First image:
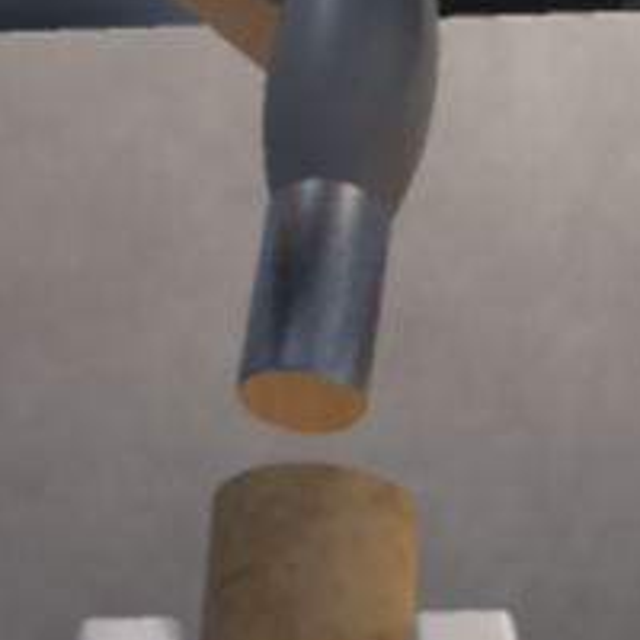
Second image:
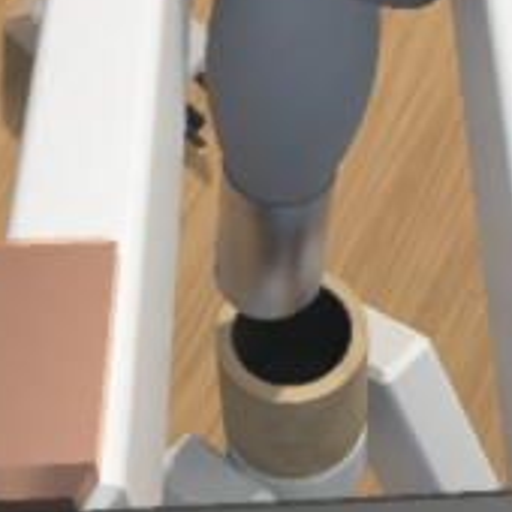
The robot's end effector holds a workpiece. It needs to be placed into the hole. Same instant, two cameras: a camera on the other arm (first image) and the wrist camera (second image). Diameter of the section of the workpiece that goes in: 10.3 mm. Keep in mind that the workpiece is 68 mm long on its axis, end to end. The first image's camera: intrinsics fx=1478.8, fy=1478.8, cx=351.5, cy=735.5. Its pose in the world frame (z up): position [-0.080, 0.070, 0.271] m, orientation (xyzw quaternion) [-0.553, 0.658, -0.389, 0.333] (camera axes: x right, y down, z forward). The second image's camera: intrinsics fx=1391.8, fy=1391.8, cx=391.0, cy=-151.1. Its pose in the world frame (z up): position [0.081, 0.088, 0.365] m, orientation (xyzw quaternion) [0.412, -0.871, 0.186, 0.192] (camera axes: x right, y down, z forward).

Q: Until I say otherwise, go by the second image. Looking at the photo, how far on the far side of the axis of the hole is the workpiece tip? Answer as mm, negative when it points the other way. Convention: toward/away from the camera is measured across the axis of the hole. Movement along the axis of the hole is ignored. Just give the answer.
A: -0.2

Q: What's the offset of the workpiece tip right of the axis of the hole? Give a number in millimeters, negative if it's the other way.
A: -2.0

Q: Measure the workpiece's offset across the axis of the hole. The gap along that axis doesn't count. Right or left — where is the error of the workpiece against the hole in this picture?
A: Left

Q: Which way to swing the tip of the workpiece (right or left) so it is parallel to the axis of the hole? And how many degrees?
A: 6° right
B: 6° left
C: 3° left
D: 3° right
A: A

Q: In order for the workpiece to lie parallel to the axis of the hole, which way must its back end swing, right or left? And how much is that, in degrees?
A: Left, 6°
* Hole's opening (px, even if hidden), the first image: [315, 513]
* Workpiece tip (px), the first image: [300, 403]
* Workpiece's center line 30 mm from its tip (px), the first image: [351, 82]
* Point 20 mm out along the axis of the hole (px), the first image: [330, 288]
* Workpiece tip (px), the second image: [268, 274]
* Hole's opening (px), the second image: [292, 331]
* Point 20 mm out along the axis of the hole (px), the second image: [287, 205]
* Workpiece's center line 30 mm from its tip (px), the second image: [292, 53]
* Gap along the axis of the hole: 10.1 mm
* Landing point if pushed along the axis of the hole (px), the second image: [271, 334]
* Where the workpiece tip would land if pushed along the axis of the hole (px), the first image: [291, 519]

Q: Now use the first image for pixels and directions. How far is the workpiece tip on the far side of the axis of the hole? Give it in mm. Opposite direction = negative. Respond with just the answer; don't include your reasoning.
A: 1.2

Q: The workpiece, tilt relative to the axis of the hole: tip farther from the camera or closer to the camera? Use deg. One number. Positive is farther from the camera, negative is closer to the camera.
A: 4
